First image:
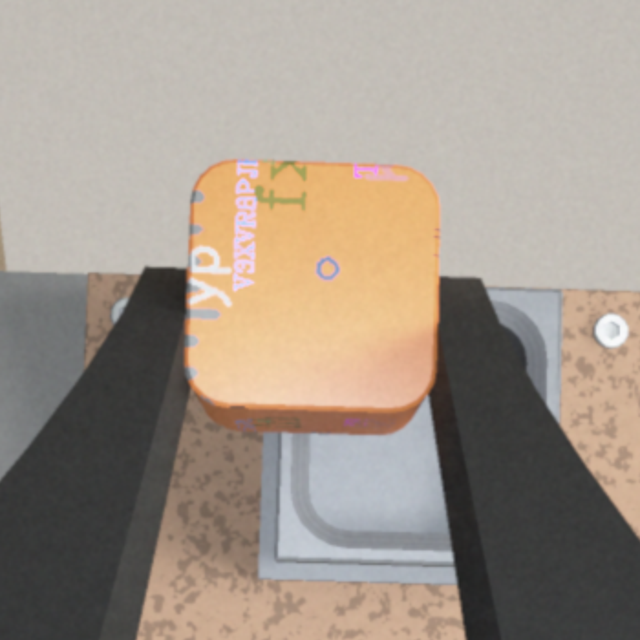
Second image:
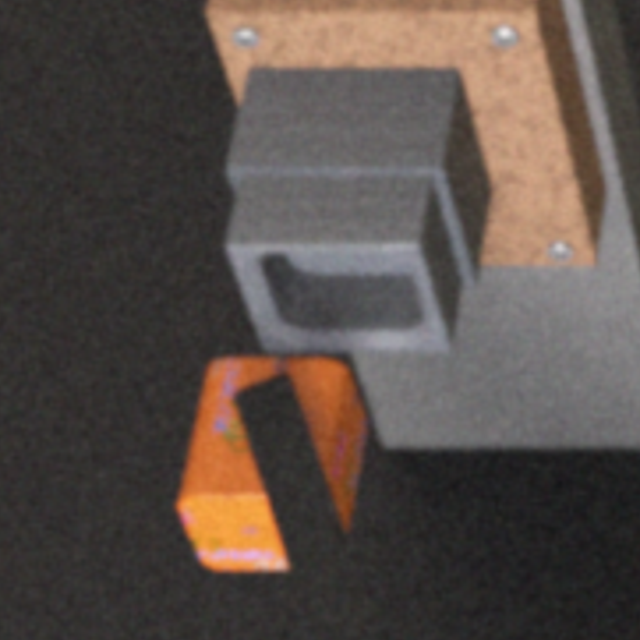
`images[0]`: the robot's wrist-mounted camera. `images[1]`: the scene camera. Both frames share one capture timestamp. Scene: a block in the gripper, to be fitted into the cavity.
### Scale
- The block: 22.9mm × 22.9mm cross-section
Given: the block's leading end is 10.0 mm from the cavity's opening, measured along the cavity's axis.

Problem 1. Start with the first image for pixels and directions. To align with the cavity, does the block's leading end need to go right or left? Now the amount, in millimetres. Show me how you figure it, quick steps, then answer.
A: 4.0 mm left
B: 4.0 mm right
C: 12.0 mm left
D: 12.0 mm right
Leading end at (311, 325), cavity at (419, 423)
Gap along the axis ≈ 10.0 mm
Pushed straight in, it lands at (311, 338)
Its miss has a component of 108.2 px left
Scale that way ≈ 9.05 px/mm
Offset = 108.2 / 9.05 = 12.0 mm
Answer: D

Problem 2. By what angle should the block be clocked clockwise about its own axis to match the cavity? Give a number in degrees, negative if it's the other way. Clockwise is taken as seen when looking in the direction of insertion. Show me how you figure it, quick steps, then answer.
Across its leading end, its midline runs from (202, 321) to (420, 328)
Matched to the cavity, that would run from (202, 321) to (420, 328)
So it's rolled about 0°
Answer: 0

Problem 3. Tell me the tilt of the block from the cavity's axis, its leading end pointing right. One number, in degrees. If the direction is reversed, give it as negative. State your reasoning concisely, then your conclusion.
Leading end at (311, 325)
20 mm back along its center line: (312, 293)
If it were straight, that would be at (312, 293)
The difference has a component of 0.0 px left
At about 10.67 px/mm, that's 0.0 / 10.67 = 0.0 mm
Its back end leans asin(0.0 / 20) = 0° that way
Answer: 0

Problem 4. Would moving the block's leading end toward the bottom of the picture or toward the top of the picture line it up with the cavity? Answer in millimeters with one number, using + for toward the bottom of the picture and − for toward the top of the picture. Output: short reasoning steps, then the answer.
Leading end at (311, 325), cavity at (419, 423)
Gap along the axis ≈ 10.0 mm
Pushed straight in, it lands at (311, 338)
Its miss has a component of 84.1 px toward the top of the picture
Scale that way ≈ 9.0 px/mm
Offset = 84.1 / 9.0 = 9.3 mm
Answer: 9.3

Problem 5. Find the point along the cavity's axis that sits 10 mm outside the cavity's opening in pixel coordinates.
(425, 414)

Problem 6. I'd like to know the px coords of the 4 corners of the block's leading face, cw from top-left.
(206, 214), (423, 221), (417, 437), (198, 430)

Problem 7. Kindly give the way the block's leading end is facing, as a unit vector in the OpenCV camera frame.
[-0.04, 0.09, 1.00]

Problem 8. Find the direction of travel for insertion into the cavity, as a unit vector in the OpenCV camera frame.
[-0.04, 0.09, 1.00]

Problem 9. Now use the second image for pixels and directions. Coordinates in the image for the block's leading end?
(288, 395)

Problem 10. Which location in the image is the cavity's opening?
(340, 300)

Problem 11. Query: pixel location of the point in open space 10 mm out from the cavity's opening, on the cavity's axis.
(329, 354)

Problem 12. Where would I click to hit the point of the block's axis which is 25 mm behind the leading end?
(261, 534)

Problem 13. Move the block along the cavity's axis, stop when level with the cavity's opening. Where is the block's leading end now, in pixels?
(299, 341)

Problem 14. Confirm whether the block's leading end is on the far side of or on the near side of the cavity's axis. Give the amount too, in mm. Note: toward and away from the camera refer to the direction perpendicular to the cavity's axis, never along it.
far side, 14.3 mm

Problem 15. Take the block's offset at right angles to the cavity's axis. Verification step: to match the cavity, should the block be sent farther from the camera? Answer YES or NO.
NO
